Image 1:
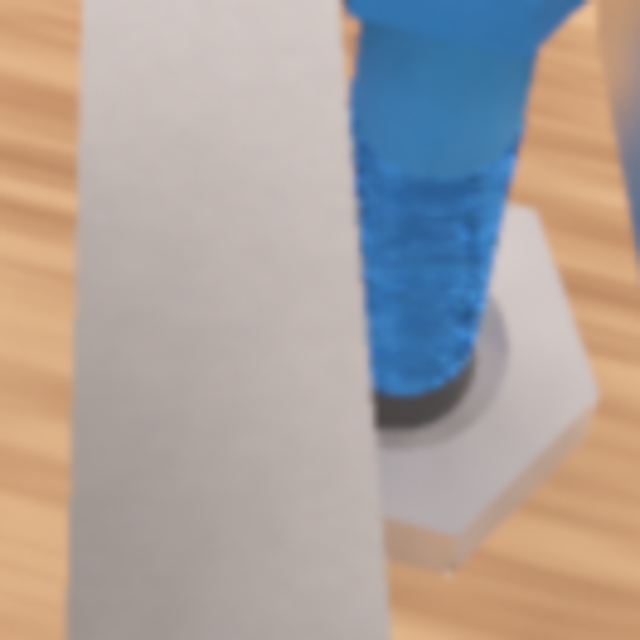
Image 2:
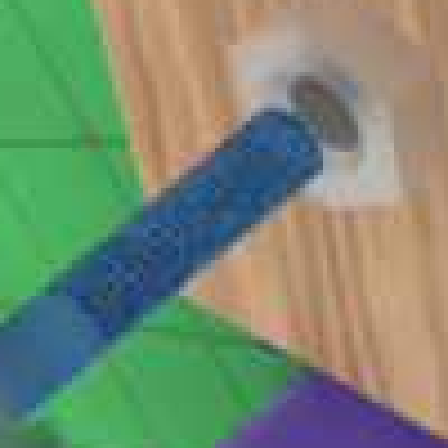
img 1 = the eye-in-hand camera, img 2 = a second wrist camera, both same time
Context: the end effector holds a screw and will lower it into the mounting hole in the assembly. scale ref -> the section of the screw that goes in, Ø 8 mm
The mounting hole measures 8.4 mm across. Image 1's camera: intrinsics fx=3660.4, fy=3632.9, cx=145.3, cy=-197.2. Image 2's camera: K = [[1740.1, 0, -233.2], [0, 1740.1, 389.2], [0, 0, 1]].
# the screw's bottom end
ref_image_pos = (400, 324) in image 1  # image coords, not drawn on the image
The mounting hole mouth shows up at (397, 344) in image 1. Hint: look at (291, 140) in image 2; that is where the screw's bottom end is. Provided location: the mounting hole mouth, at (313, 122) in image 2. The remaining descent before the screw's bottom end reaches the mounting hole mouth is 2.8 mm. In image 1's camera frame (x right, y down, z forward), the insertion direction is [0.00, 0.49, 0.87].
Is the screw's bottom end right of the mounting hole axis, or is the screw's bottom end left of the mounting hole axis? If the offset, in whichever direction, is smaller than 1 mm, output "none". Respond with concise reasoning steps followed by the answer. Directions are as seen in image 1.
Leading end at (400, 324), mounting hole at (397, 344)
Gap along the axis ≈ 2.8 mm
Pushed straight in, it lands at (397, 344)
Its miss has a component of 0.0 px right
Scale that way ≈ 19.5 px/mm
Offset = 0.0 / 19.5 = 0.0 mm
Answer: none

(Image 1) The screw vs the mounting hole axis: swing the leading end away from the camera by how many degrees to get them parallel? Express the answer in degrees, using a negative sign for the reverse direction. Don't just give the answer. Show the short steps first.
If it were straight, the screw would be seen about 21° from end-on
It's seen about 21° from end-on
Its rear end leans 21 - 21 = 0°
Answer: 0
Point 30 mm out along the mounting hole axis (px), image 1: (437, 103)
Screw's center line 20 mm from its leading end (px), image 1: (426, 168)
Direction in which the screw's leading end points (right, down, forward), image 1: [0.00, 0.49, 0.87]
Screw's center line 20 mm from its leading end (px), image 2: (132, 271)
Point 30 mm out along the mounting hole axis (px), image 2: (72, 321)
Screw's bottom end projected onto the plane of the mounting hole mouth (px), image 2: (313, 122)
